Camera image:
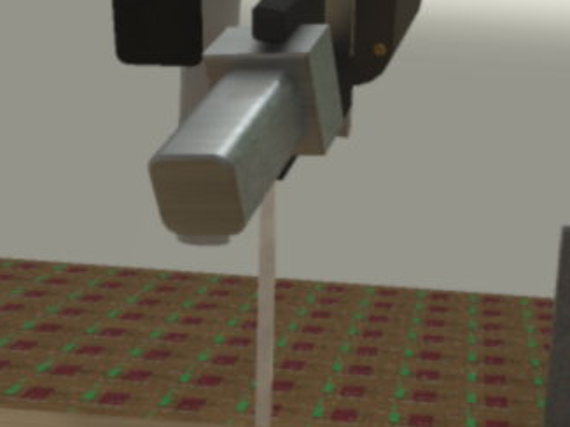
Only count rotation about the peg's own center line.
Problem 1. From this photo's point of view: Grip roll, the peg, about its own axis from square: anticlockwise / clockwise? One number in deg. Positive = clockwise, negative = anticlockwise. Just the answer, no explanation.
-11
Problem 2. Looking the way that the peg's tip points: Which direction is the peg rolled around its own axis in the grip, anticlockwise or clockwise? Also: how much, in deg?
11° clockwise
